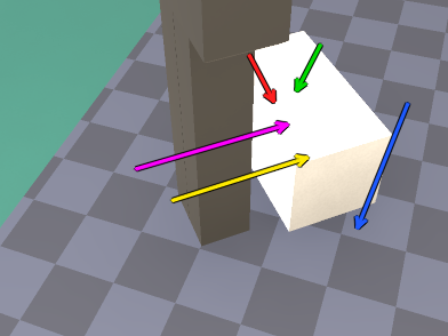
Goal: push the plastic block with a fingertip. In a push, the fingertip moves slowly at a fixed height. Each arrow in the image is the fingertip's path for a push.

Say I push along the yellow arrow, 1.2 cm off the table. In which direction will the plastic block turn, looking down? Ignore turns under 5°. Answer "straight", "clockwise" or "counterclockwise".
counterclockwise
